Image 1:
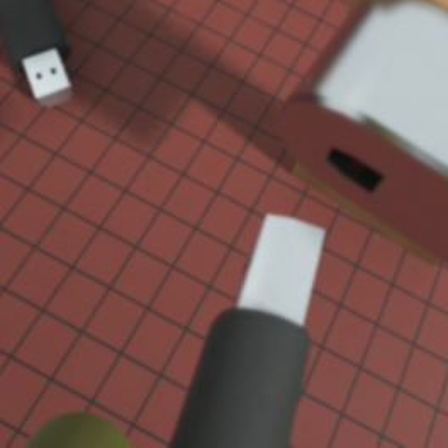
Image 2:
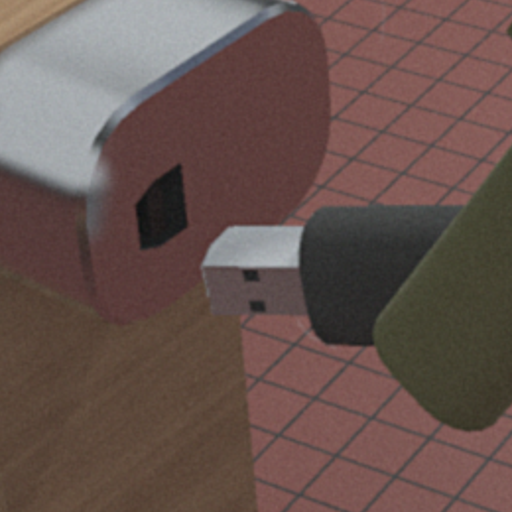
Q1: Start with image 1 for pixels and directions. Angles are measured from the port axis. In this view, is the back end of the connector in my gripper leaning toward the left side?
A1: No
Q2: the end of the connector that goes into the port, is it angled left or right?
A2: left
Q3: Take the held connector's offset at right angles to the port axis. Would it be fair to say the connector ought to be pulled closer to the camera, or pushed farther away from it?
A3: pulled
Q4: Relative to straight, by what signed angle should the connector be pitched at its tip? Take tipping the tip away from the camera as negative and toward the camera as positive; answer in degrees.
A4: +12°
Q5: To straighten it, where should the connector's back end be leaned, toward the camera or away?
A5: It should be leaned away from the camera.
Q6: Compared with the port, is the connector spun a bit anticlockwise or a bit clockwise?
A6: clockwise
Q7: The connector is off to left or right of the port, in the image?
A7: Left
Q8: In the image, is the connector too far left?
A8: Yes
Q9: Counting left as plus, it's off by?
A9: 2.9 mm
